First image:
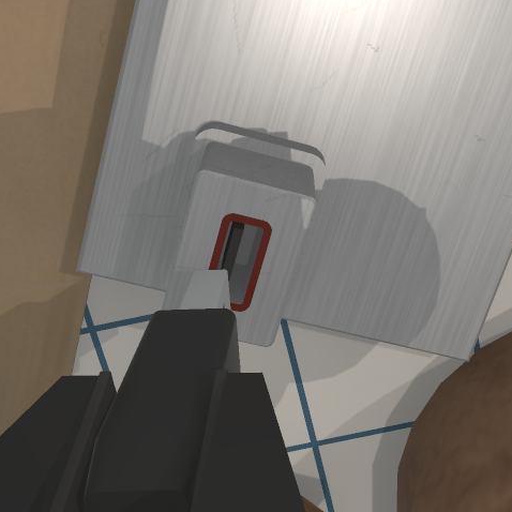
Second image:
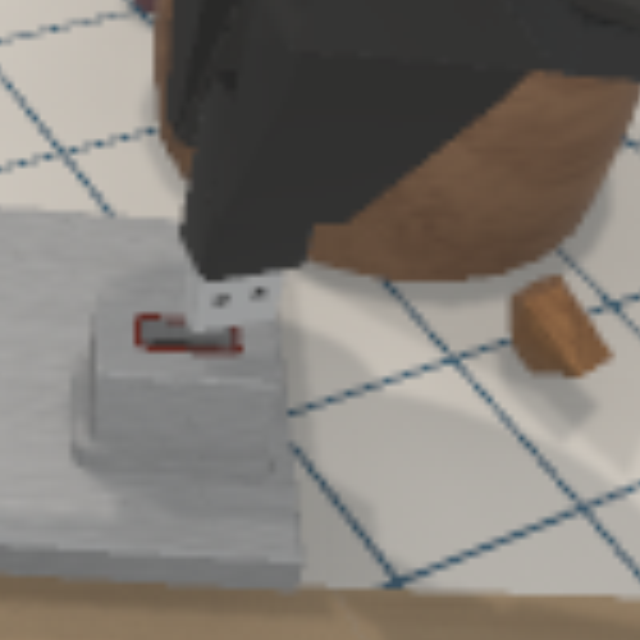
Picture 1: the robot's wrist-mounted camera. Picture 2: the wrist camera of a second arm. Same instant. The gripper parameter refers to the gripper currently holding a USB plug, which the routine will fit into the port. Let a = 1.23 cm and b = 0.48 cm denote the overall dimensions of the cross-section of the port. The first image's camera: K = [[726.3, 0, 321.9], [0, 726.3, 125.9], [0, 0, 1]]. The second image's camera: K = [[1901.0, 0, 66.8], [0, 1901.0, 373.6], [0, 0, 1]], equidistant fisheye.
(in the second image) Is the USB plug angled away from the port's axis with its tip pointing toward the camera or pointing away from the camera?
away
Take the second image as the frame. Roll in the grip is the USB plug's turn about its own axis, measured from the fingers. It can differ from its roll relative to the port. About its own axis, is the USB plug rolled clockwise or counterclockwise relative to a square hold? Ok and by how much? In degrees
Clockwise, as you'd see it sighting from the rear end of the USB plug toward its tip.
0°
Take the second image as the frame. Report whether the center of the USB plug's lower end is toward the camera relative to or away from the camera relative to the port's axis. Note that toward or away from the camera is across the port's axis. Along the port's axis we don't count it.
toward
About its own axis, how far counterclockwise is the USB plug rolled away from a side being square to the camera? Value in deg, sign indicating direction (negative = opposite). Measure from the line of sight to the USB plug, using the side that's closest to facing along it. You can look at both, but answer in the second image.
30
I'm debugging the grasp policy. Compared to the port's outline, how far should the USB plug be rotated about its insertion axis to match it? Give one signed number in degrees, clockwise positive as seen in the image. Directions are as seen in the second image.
19°
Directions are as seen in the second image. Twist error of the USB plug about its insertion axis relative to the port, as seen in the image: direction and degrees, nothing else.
counterclockwise 19°
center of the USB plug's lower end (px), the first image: [214, 309]
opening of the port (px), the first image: [236, 263]
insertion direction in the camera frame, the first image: [-0.05, -0.29, 0.96]
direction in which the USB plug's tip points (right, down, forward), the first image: [0.01, -0.27, 0.96]
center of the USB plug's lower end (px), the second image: [227, 315]
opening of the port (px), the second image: [187, 335]
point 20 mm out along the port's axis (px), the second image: [208, 221]
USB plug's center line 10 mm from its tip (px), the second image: [239, 261]
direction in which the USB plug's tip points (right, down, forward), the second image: [-0.09, 0.67, 0.74]
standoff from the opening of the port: 5.5 mm
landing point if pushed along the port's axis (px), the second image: [221, 345]
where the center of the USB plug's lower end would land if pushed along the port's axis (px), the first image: [218, 289]
